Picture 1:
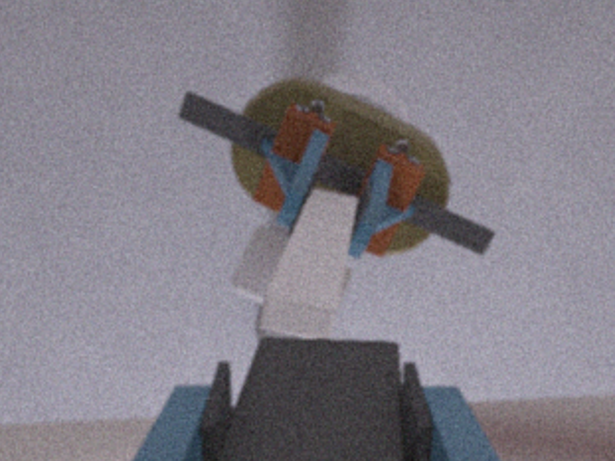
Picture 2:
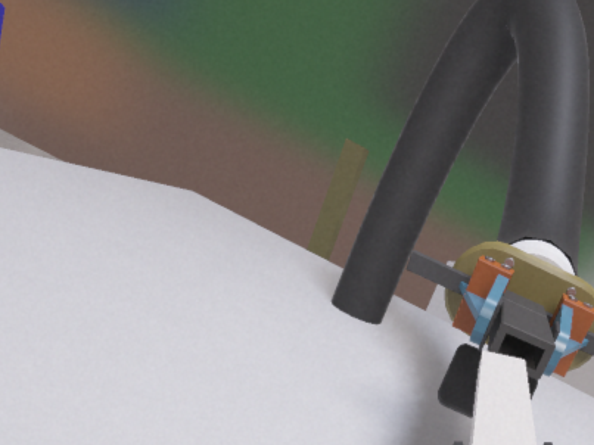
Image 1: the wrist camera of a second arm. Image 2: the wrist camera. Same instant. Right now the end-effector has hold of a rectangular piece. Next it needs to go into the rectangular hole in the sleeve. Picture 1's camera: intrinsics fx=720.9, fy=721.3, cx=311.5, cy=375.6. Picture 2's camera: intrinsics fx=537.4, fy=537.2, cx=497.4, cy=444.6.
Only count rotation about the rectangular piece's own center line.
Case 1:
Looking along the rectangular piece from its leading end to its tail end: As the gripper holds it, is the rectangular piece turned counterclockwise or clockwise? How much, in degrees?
12.1 degrees counterclockwise
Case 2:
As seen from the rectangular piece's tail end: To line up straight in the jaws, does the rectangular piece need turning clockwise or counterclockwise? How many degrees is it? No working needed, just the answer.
12.1 degrees counterclockwise
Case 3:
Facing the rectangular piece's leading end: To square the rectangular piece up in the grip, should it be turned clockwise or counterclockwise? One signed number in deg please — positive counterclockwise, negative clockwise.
-12.1
